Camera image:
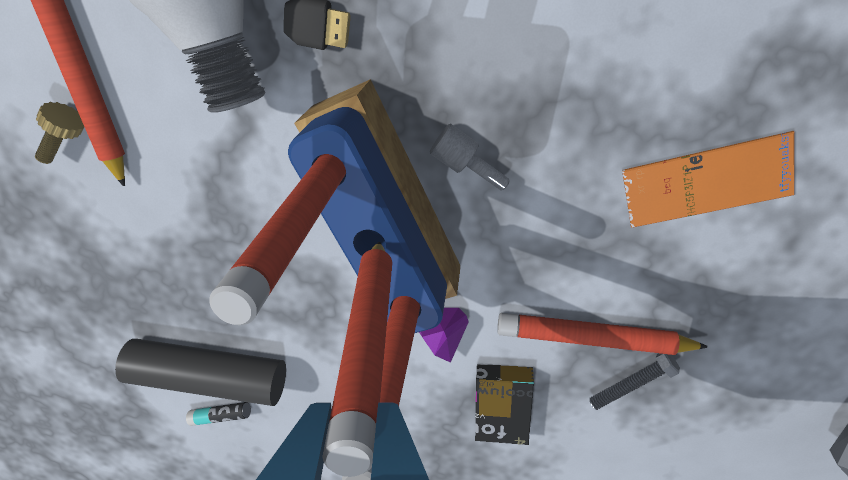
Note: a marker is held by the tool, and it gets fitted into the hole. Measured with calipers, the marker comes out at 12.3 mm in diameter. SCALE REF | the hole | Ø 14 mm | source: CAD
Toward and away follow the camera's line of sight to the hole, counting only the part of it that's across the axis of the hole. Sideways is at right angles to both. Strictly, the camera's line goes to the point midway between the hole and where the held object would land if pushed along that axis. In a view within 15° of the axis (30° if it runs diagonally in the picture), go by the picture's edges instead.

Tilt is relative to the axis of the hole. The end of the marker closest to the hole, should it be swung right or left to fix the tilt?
It should be swung right.

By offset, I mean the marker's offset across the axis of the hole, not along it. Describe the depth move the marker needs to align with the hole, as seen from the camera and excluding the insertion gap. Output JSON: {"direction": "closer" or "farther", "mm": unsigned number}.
{"direction": "farther", "mm": 2}

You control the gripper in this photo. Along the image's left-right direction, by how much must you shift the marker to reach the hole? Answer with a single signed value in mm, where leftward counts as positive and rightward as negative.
+4 mm

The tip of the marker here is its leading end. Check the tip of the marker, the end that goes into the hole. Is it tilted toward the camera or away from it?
Away from it

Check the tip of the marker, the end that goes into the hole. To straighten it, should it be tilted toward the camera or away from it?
Toward the camera
